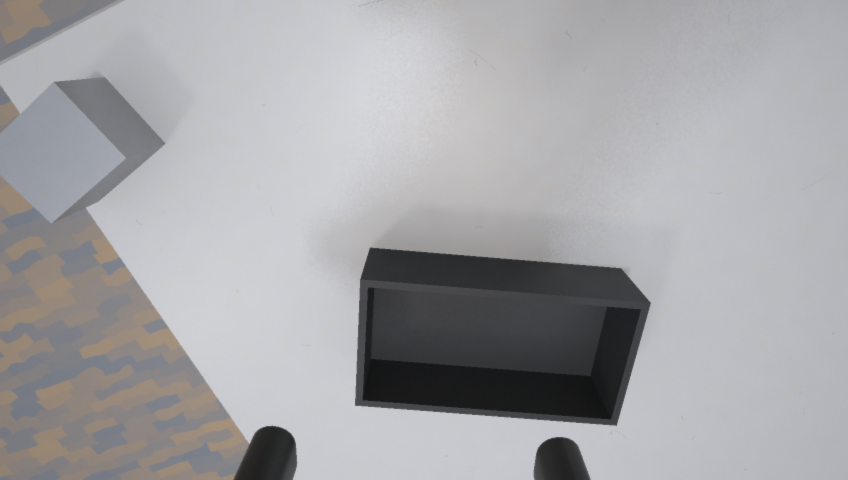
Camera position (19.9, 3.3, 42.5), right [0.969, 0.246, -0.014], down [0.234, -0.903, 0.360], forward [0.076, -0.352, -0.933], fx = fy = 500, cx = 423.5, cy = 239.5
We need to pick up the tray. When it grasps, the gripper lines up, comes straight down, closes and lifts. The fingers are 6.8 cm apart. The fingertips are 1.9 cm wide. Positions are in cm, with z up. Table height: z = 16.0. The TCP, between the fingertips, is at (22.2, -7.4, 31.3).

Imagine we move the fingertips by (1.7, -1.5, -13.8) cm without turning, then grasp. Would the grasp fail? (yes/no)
yes
